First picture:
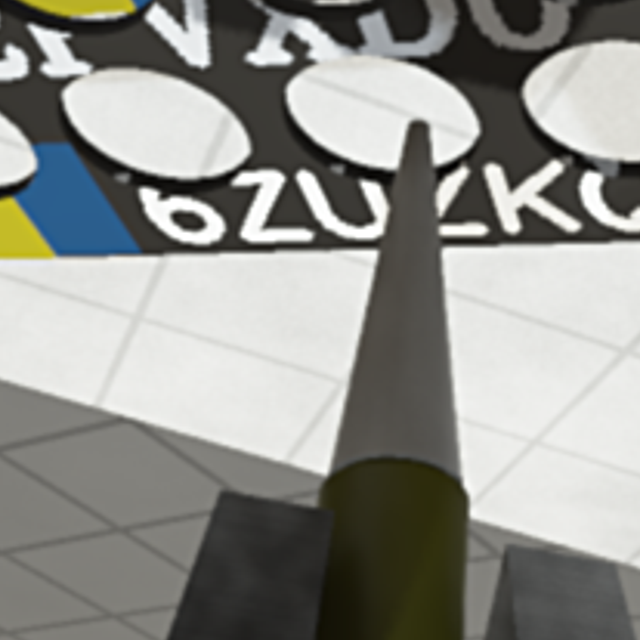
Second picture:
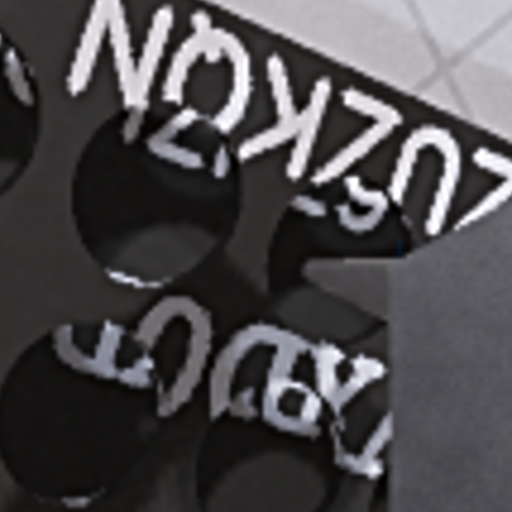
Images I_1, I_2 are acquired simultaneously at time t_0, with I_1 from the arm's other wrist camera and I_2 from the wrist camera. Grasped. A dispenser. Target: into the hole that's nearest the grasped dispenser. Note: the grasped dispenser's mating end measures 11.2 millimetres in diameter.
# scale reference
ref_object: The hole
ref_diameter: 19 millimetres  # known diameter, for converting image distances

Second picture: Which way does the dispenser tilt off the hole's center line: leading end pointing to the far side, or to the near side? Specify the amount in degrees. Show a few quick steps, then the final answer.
If it were straight, the dispenser would be seen about 33° from end-on
It's seen about 28° from end-on
Its back end leans 33 - 28 = 5° to the near side, so its leading end points to the far side
Answer: far side, 5°
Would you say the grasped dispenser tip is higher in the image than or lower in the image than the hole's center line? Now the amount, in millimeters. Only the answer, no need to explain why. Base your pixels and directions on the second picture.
lower, 1.7 mm
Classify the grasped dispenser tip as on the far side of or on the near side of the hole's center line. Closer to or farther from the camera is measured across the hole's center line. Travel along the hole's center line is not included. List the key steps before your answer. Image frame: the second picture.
The second picture: leading end at (313, 270), hole at (342, 262)
The first picture: leading end at (418, 126), hole at (380, 124)
Let g be the gap along the axis, d the offset away from the second picture's camera, and s the offset downward in the second picture
s ≈ 1.7 mm
In the second picture it looks -2.7 mm out along the axis: 0.56 g + 0.83 d - 0.01 s = -2.7
In the first picture it looks 3.5 mm across the axis (right is positive): -0.89 d - 0.45 s = 3.5
Solving: g = 2.3 mm, d = -4.8 mm
Answer: near side
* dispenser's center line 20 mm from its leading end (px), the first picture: (407, 305)
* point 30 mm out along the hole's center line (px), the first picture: (325, 393)
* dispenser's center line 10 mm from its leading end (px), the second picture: (358, 281)
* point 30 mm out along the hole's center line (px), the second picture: (510, 309)
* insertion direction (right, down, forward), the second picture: [-0.65, -0.20, 0.73]
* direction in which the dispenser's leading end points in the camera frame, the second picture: [-0.59, -0.16, 0.79]
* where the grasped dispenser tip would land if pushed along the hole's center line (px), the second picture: (302, 267)
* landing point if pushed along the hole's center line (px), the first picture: (422, 108)
